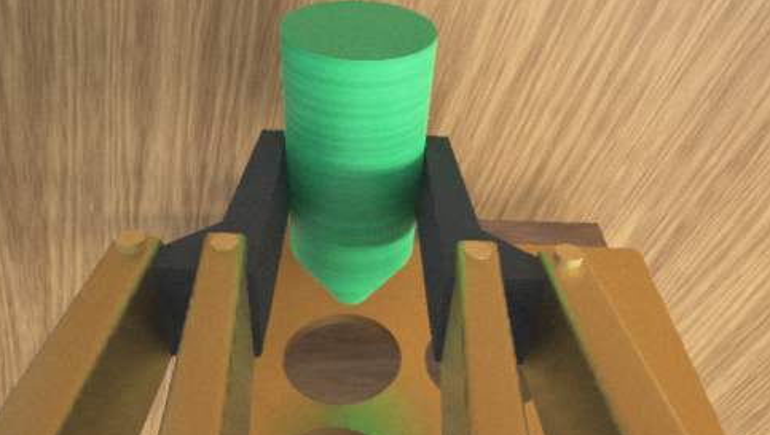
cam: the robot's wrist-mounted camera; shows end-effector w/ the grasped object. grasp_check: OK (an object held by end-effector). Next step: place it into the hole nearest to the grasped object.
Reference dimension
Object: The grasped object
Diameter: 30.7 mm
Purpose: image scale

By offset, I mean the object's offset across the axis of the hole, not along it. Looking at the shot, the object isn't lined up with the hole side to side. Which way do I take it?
Left
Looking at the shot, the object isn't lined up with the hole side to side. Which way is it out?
Right
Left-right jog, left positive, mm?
3 mm
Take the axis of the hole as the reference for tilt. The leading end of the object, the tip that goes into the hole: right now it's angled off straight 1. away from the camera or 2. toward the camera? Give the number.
1
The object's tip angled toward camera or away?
away
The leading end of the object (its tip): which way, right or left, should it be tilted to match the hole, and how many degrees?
Right, 2°
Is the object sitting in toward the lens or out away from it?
out
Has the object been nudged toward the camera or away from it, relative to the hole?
Away from it
